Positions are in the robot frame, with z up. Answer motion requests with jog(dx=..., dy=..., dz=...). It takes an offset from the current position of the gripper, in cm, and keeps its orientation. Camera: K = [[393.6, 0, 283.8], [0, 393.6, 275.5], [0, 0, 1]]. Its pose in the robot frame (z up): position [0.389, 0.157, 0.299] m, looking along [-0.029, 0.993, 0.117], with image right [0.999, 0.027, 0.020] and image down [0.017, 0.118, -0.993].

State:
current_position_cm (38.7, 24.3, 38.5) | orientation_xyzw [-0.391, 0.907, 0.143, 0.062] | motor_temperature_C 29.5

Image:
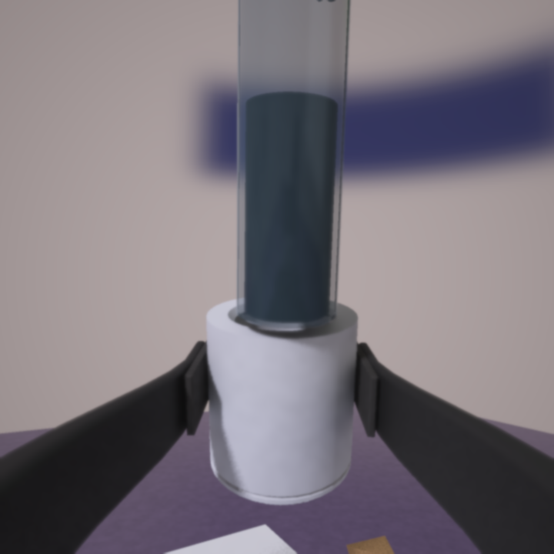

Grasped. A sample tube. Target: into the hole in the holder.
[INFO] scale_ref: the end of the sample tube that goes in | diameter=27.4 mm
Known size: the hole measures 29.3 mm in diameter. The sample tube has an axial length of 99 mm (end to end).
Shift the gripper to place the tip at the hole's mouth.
jog(dx=-0.2, dy=1.3, dz=0.1)

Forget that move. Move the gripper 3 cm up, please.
jog(dx=0.0, dy=0.0, dz=3.0)
